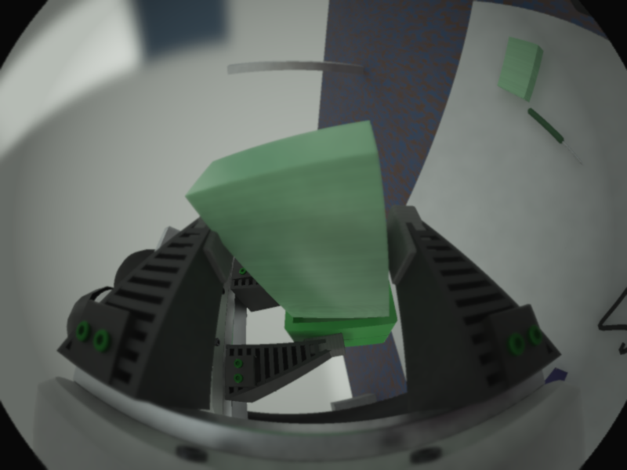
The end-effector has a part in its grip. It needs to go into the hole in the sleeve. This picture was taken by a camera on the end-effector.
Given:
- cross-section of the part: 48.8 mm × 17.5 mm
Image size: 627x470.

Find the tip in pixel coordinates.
(339, 302)
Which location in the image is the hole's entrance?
(339, 304)
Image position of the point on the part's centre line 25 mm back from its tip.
(328, 277)
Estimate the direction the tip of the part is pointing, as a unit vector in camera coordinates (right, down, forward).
[0.29, 0.65, 0.70]
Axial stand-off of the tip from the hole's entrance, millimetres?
10 mm
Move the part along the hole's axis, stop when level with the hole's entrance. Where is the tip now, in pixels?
(340, 309)
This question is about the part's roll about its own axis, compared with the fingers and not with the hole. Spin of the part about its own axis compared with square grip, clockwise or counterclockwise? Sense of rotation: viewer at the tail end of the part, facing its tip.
Clockwise
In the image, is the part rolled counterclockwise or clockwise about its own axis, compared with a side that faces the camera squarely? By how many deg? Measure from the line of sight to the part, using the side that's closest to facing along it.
27.1° clockwise
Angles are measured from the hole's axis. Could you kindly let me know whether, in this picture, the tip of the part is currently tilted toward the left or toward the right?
The tip is tilted toward the right.
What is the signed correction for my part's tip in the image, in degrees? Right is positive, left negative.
-10.6°
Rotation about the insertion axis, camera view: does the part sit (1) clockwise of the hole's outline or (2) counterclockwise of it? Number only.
1
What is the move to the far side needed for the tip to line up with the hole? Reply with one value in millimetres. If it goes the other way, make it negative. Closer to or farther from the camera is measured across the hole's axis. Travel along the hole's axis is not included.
4
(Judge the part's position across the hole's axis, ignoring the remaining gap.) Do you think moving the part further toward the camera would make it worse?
Yes
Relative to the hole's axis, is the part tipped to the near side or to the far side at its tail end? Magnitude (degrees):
1.0° to the near side
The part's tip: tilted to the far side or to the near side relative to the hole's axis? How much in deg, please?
1.0° to the far side
